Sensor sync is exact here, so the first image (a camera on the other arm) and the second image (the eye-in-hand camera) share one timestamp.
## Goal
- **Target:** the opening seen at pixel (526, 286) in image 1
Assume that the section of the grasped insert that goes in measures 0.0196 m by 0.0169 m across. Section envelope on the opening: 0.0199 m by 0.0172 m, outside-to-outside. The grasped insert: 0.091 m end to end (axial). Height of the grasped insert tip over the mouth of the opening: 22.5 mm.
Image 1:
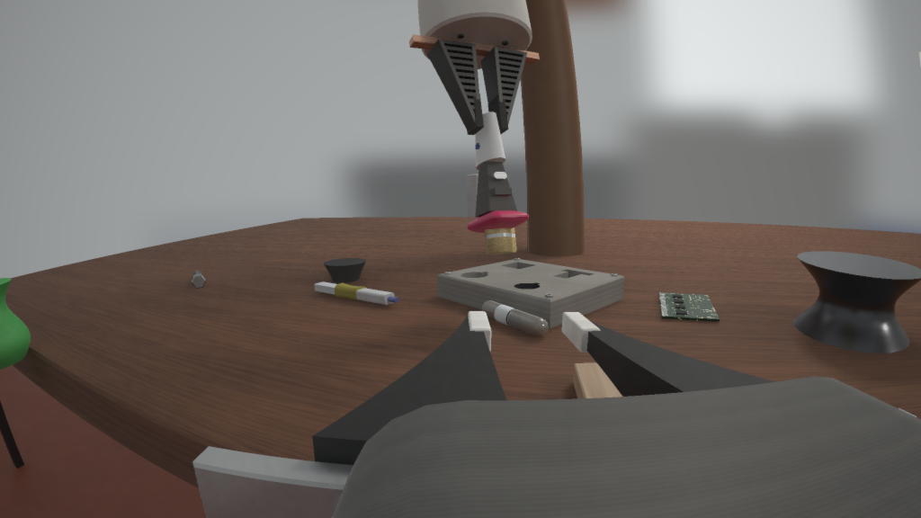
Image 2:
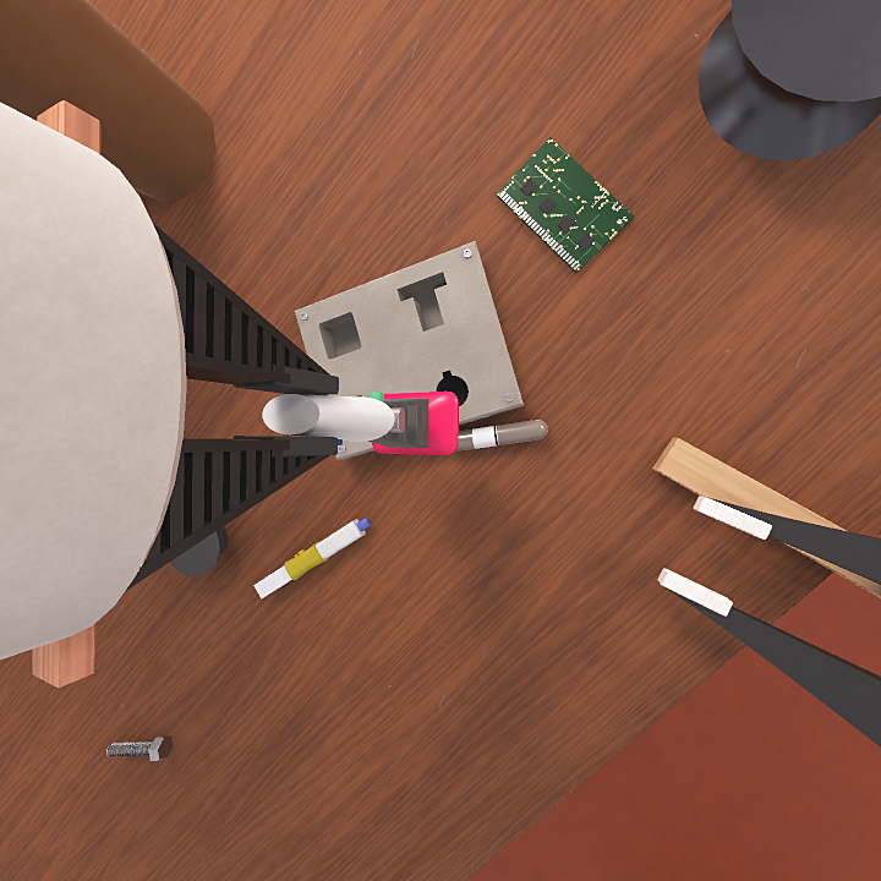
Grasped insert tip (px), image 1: [500, 253]
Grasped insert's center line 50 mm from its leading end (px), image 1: [491, 176]
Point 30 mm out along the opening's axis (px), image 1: [526, 240]
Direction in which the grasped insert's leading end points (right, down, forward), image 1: [0.09, 0.99, -0.07]
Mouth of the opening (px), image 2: [452, 391]
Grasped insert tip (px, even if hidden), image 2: [434, 425]
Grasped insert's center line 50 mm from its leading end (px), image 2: [372, 420]
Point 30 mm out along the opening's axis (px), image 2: [440, 387]
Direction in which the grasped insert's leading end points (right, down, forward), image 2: [0.44, 0.00, 0.90]
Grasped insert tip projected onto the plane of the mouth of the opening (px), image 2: [443, 425]
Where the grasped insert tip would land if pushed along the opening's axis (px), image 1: [500, 287]
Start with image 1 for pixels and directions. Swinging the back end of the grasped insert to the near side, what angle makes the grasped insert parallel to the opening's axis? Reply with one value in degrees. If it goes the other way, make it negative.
14
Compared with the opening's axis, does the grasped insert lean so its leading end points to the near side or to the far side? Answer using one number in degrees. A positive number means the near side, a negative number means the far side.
14
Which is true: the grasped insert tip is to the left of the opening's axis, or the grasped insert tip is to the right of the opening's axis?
Left
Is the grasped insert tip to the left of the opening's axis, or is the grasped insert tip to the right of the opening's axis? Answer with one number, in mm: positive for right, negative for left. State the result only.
-17.1
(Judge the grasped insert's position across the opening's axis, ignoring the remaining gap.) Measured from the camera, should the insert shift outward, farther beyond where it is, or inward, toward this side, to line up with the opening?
Outward
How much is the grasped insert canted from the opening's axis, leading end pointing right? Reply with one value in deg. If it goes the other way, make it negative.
6
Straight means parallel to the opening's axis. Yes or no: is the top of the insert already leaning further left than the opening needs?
yes
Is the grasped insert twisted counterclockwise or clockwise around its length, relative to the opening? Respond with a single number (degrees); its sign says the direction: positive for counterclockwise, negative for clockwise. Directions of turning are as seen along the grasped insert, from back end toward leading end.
-17
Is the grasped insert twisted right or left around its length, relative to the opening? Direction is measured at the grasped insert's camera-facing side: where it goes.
Left
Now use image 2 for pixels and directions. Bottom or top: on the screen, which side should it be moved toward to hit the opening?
top
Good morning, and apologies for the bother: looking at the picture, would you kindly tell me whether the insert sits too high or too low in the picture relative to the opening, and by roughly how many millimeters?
Too low, by 17.2 mm
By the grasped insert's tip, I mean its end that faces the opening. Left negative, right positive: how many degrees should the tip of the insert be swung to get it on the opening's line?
-15°
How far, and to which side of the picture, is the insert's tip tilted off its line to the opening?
15° to the right
